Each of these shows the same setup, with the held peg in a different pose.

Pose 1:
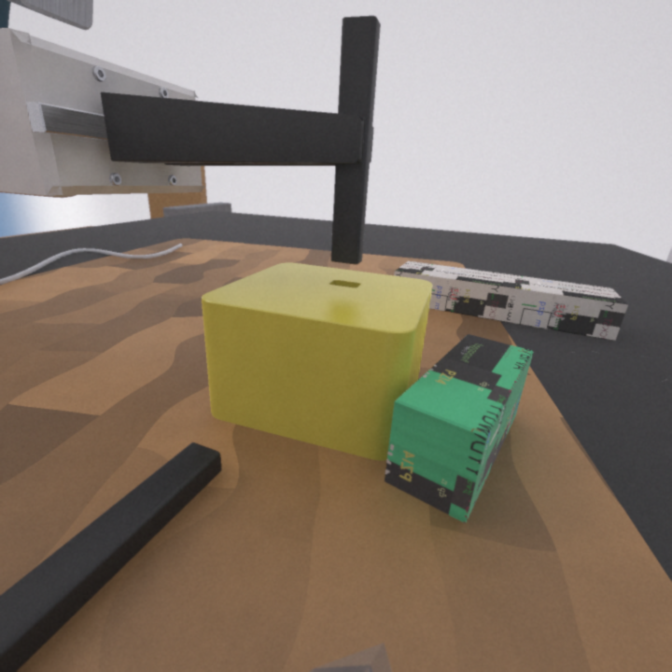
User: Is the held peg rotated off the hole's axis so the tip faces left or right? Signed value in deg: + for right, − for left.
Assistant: 0.0

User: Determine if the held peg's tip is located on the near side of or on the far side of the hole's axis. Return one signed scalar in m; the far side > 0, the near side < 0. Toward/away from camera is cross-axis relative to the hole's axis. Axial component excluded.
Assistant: 0.0000

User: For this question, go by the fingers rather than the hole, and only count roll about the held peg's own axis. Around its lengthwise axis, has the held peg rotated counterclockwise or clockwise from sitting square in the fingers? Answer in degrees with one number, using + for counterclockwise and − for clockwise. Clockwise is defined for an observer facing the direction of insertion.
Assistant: 0.0

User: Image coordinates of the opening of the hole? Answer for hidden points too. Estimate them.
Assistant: (345, 283)

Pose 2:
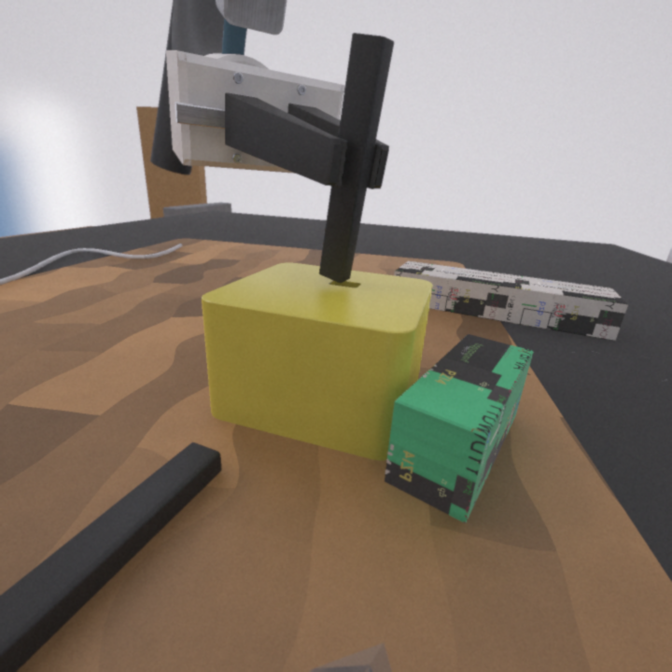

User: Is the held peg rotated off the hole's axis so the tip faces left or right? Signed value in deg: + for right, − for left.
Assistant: -6.0

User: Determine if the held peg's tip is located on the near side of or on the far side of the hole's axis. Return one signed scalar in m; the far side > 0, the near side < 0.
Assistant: -0.0003

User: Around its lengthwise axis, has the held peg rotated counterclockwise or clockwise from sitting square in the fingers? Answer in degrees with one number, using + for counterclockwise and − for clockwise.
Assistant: 30.5

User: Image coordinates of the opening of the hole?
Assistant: (345, 283)

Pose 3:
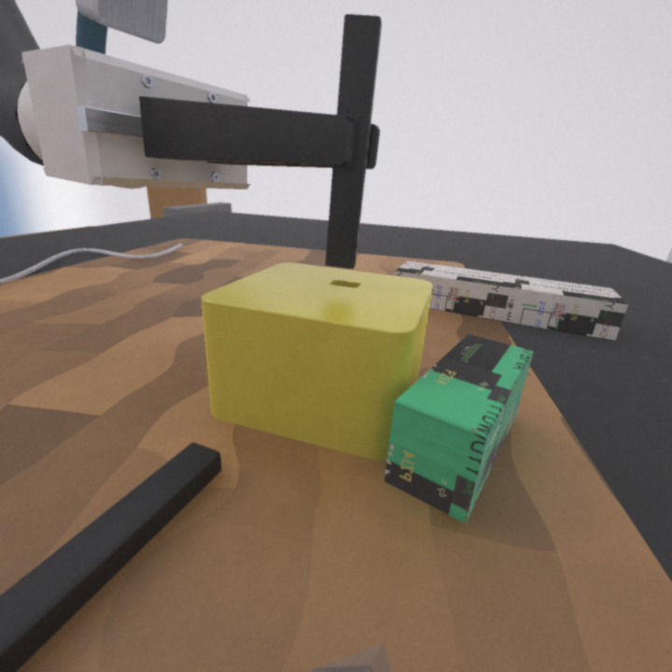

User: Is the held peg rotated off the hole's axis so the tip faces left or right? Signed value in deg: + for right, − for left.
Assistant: -2.1

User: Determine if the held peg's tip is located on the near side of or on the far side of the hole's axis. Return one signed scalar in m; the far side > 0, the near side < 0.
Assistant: -0.0038

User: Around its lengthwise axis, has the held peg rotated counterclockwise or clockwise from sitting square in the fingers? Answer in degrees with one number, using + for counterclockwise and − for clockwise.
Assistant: 26.0

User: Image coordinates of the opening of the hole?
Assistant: (345, 283)

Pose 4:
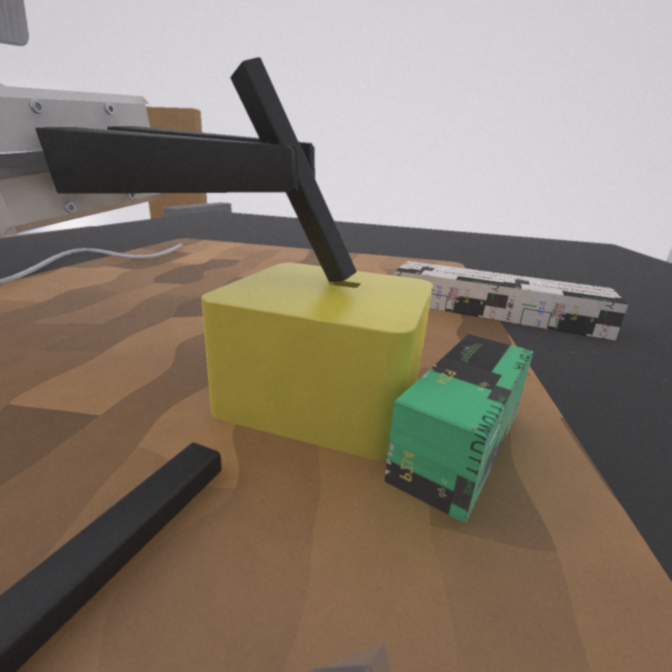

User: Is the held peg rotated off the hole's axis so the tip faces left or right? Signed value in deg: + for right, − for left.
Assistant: 27.9

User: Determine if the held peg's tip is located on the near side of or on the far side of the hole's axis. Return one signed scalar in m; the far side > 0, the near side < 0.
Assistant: -0.0013

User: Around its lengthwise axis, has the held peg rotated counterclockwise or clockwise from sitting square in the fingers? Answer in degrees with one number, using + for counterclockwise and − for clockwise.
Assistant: -28.6

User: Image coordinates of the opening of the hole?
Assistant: (345, 283)

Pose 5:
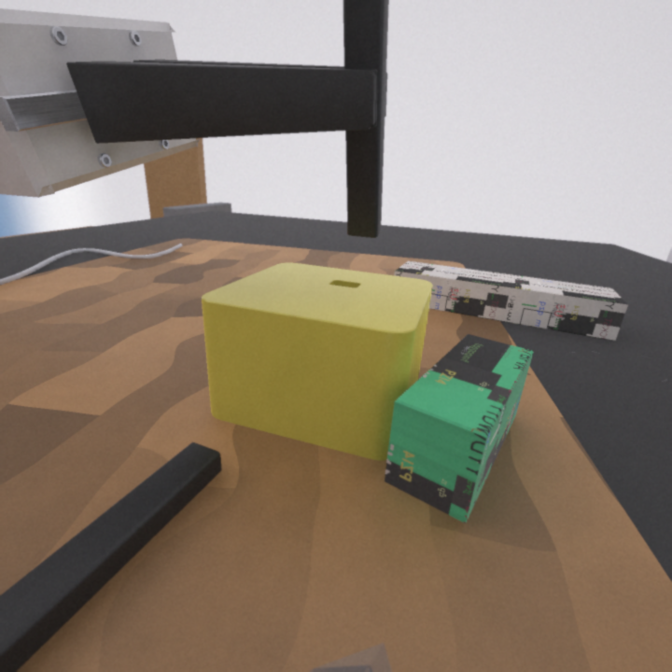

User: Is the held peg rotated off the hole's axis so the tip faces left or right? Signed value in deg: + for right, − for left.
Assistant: 4.2

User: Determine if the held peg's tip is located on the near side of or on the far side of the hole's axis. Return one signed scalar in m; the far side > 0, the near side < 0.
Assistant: -0.0068

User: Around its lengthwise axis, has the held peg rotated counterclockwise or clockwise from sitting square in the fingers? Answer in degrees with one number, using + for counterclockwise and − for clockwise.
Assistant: 0.0

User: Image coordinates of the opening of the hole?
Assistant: (345, 283)

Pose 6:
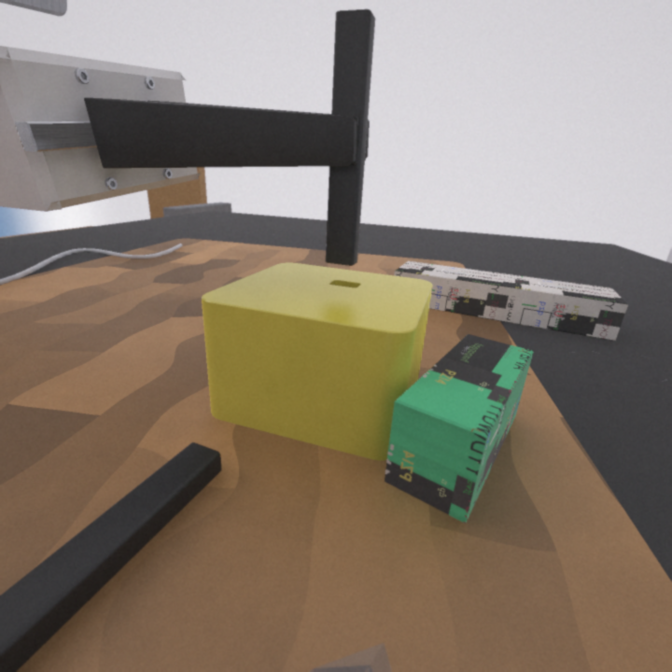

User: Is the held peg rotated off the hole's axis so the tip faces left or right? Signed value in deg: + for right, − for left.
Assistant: 0.0

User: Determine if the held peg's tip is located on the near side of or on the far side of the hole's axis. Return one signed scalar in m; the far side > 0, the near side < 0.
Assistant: -0.0041

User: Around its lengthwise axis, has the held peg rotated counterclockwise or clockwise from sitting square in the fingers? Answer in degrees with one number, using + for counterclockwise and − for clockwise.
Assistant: 0.0

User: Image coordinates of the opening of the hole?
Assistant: (345, 283)
